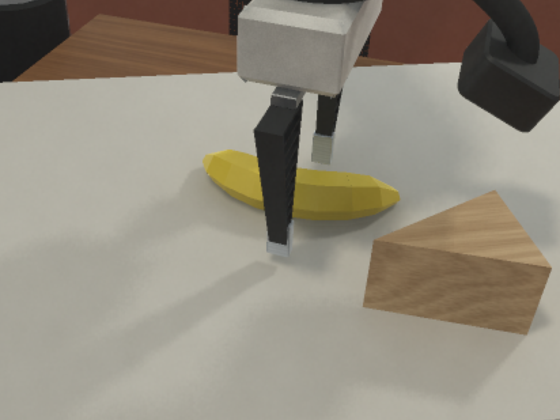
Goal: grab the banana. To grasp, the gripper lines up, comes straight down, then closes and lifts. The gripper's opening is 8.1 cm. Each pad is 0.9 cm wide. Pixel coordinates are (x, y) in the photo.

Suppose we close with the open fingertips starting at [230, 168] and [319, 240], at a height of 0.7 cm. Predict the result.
A finger hits the banana on the way in.
